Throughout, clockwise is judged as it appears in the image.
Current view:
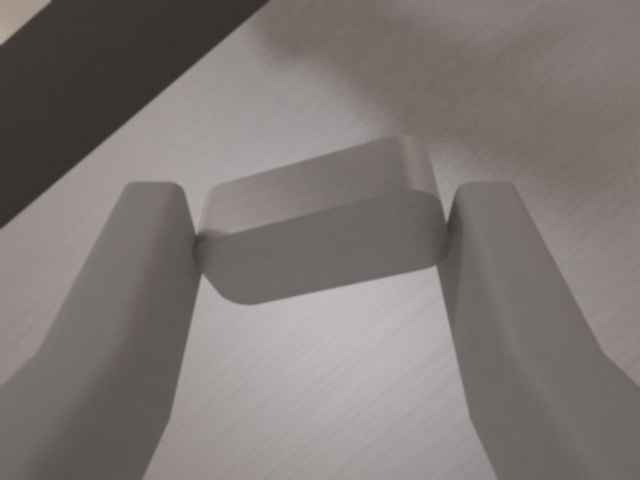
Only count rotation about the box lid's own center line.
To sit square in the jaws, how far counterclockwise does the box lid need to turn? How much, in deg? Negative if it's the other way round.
-19
